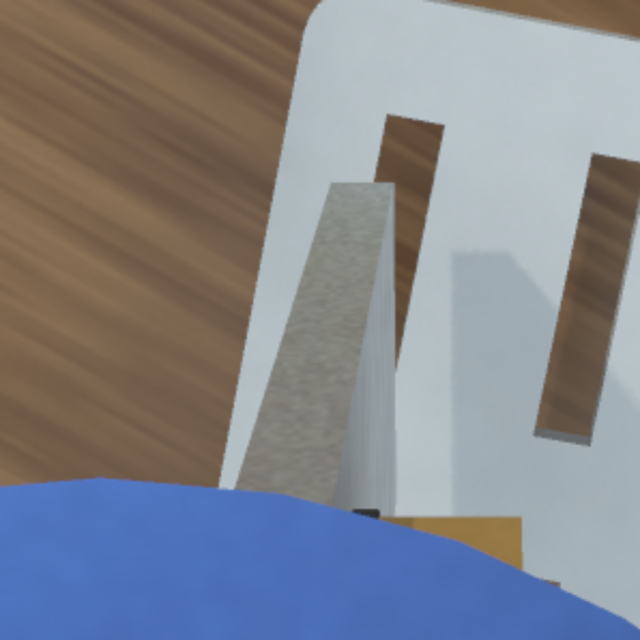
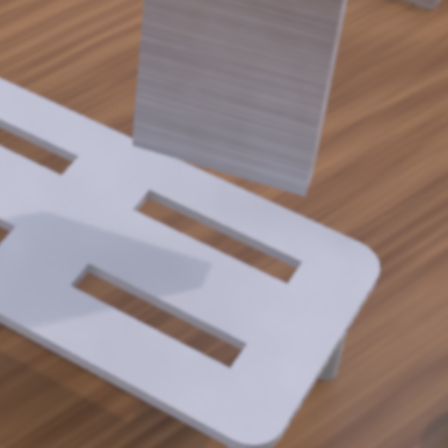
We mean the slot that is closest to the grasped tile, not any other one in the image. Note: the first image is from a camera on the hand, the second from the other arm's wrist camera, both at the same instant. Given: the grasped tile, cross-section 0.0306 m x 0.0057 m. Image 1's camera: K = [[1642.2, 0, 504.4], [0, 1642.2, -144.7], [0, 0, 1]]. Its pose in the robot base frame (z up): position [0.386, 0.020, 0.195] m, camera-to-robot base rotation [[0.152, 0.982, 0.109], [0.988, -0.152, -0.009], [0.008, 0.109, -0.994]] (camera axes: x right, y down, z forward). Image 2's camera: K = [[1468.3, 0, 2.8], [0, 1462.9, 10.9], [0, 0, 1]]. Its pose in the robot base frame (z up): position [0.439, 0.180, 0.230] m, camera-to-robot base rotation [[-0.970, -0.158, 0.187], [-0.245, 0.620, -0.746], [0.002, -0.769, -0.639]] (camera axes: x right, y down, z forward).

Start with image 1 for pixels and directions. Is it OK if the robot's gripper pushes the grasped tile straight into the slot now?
No. Twist the grasped tile 11 deg clockwise, as seen from its tail end. Move the grasped tile 1 mm right and 1 mm towards the camera. Then push it straight in.
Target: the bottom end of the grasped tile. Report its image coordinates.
(364, 342)
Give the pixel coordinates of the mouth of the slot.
(387, 263)
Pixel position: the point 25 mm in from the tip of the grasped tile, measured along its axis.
(339, 472)
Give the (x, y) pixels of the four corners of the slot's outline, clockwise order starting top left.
(386, 113), (445, 124), (388, 409), (331, 398)
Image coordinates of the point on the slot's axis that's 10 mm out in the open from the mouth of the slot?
(381, 299)
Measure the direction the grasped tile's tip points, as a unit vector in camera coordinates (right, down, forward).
[-0.01, -0.11, 0.99]
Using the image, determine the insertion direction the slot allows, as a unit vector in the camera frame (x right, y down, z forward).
[-0.01, -0.11, 0.99]
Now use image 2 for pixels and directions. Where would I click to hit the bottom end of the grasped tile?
(221, 160)
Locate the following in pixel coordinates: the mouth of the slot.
(216, 235)
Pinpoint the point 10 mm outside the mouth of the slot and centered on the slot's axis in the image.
(221, 196)
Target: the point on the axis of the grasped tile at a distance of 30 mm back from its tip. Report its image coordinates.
(239, 28)
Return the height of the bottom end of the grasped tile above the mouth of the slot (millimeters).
18 mm
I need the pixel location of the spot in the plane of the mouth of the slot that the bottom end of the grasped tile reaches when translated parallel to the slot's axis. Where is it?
(212, 229)
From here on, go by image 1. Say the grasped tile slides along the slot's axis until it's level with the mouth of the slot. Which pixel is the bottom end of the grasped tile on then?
(377, 273)
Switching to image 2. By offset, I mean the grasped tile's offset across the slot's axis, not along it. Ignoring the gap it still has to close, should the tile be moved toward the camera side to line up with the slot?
Yes
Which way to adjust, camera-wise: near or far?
Near.
